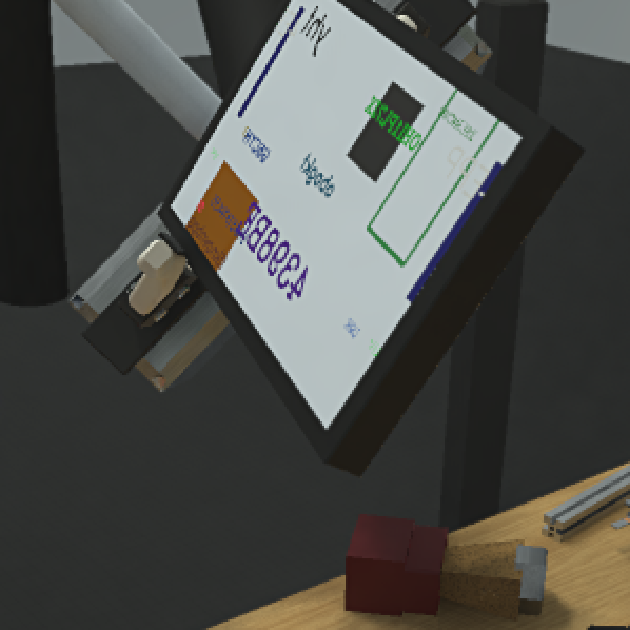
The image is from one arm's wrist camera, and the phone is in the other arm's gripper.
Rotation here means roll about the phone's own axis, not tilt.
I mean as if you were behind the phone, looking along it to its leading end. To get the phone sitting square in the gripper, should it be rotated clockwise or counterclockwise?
counterclockwise
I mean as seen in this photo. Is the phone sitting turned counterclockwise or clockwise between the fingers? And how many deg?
15 deg counterclockwise
